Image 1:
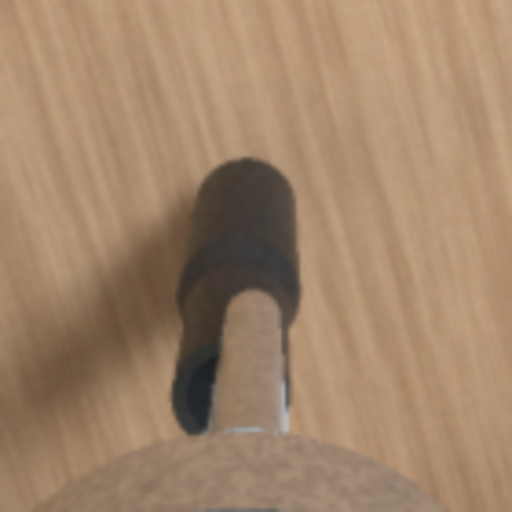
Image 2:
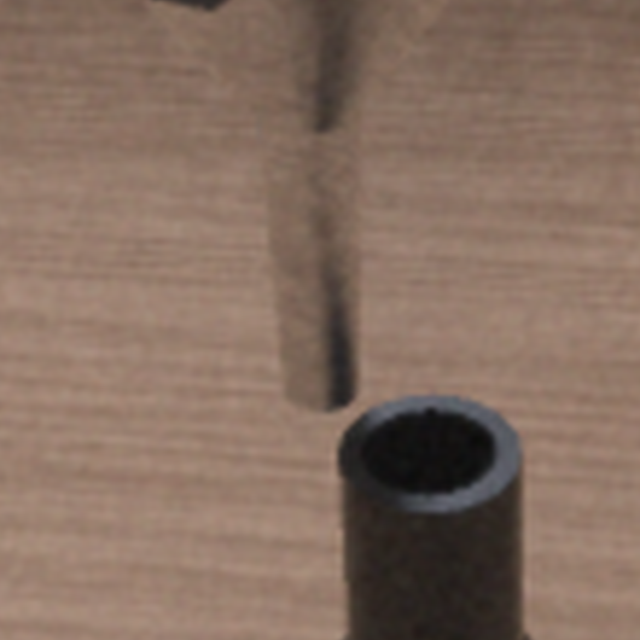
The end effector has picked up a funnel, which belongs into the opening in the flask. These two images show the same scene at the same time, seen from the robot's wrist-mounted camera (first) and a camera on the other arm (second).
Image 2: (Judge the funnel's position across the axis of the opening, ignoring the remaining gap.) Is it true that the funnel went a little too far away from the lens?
Yes

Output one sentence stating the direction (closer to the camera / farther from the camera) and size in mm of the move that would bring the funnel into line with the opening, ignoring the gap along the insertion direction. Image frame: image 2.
Move it 10.4 mm closer to the camera.

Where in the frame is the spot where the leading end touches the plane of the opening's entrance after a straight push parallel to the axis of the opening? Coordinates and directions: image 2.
(322,399)

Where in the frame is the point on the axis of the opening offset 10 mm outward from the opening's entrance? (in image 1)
(228,431)

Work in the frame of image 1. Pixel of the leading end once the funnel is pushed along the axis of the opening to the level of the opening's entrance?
(252,311)

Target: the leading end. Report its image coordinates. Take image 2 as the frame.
(322,388)

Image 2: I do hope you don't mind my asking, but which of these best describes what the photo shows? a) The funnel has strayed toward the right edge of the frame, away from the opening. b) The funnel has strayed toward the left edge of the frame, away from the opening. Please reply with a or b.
b

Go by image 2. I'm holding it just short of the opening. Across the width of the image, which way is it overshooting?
To the left.

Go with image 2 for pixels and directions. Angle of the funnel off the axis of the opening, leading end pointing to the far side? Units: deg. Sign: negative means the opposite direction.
0

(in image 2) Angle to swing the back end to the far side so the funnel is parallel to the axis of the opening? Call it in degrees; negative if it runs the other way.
0

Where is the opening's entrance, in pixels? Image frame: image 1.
(231,395)

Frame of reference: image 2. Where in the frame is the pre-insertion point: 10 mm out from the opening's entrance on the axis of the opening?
(427,382)

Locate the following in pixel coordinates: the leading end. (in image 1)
(252,316)

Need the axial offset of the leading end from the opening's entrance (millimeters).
1.7 mm

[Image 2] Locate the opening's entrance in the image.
(429,451)

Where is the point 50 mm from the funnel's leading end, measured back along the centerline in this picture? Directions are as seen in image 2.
(303,20)

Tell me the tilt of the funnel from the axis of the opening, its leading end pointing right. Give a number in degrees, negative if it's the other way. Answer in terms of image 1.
0

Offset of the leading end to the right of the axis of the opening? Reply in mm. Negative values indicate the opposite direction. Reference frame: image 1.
2.9

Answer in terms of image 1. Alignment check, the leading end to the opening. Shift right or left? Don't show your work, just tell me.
Left
